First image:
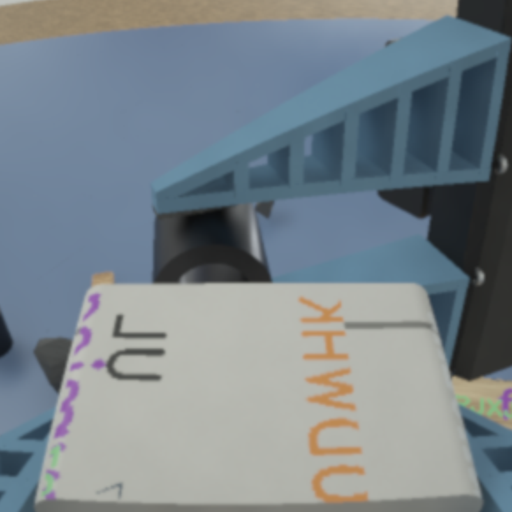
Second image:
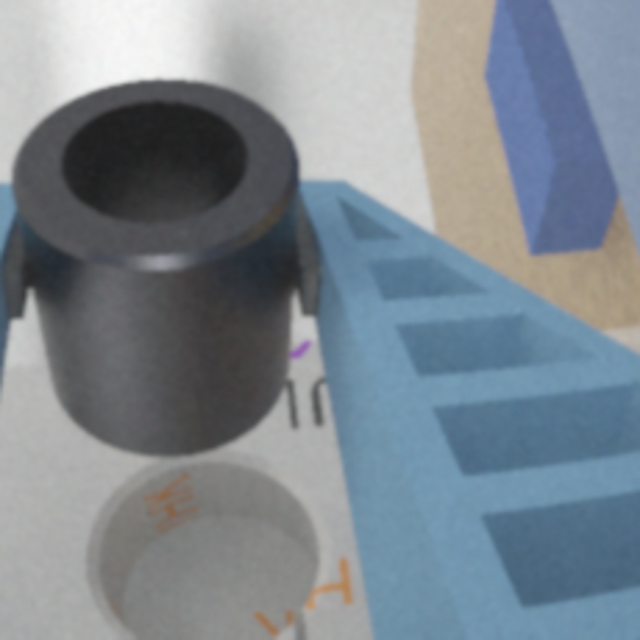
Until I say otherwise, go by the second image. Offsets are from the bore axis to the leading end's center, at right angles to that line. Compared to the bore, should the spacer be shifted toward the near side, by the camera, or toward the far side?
Toward the near side, 13 mm.
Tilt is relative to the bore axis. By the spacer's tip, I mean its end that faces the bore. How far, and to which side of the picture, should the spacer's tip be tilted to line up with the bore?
6° to the right
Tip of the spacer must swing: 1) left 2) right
2
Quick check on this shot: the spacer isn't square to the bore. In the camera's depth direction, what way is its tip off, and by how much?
Toward the camera, 5°
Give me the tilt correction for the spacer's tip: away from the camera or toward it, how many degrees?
Away from the camera, 5°
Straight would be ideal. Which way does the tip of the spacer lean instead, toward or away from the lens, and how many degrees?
Toward the lens, 5°
